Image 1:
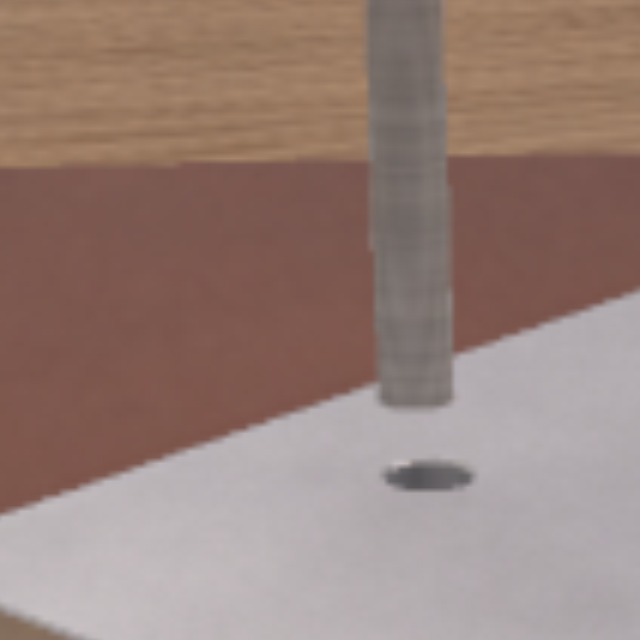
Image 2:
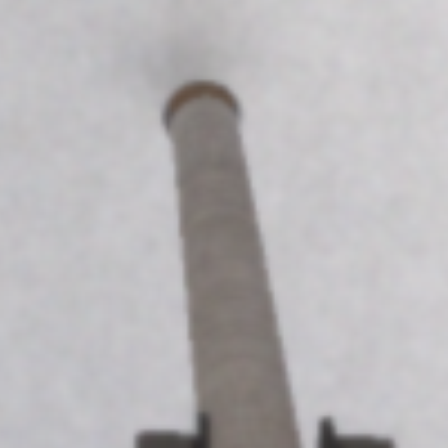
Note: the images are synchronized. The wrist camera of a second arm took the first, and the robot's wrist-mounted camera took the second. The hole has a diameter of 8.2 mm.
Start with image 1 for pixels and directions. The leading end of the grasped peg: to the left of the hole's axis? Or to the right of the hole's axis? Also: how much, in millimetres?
1 mm left

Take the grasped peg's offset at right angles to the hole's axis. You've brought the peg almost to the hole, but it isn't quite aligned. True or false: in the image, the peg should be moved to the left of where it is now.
False

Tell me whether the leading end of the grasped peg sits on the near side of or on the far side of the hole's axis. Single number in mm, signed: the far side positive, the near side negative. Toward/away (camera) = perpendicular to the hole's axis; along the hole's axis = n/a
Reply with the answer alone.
+1

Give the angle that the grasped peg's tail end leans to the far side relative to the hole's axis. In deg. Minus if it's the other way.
+2

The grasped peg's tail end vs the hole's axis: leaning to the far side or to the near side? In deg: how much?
2° to the far side

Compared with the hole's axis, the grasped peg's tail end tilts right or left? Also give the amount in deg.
0°
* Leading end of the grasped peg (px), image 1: [416, 399]
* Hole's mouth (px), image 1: [429, 474]
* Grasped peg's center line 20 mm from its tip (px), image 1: [409, 189]
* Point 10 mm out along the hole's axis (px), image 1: [426, 372]
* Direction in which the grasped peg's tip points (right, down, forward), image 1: [0.04, 0.98, 0.19]
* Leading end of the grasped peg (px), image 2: [204, 129]
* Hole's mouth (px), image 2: [202, 117]
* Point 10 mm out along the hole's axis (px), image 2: [205, 156]
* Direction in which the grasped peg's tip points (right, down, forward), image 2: [-0.01, -0.50, 0.87]
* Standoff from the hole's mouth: 7 mm
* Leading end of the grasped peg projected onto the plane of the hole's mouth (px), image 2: [202, 103]
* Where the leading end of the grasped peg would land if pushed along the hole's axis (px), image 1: [418, 470]
